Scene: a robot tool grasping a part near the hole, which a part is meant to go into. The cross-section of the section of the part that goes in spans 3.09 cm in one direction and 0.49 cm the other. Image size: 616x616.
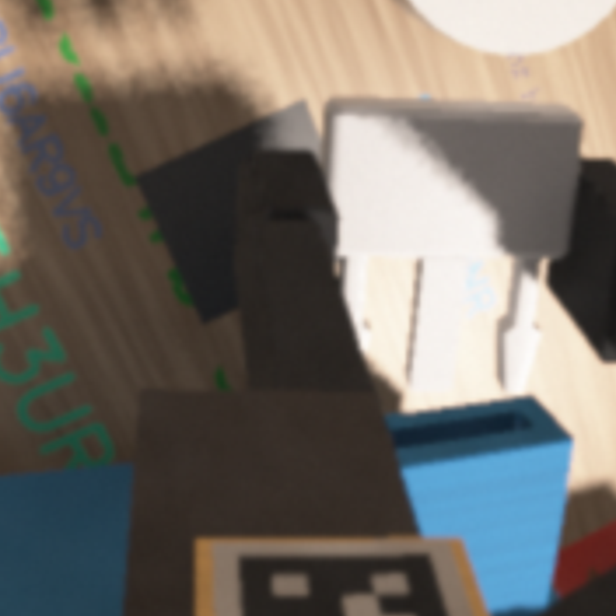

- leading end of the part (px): x=427, y=384
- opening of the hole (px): x=434, y=433
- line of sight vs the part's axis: 63°
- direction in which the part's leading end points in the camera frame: [0.00, 0.94, 0.34]
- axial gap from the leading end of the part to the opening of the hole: 1.1 cm
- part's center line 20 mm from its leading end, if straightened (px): x=435, y=255
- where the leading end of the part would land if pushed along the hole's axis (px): x=422, y=450
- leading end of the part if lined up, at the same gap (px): x=440, y=368

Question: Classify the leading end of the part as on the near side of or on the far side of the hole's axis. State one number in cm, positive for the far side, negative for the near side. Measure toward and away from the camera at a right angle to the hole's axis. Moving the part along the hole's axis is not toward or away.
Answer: -0.5

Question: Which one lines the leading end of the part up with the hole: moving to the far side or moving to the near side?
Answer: far side

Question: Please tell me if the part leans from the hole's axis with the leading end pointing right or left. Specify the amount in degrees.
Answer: left, 2°

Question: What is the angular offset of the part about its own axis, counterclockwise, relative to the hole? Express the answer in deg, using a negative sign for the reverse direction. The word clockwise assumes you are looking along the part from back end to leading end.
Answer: -10

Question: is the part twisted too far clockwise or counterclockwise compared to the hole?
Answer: clockwise
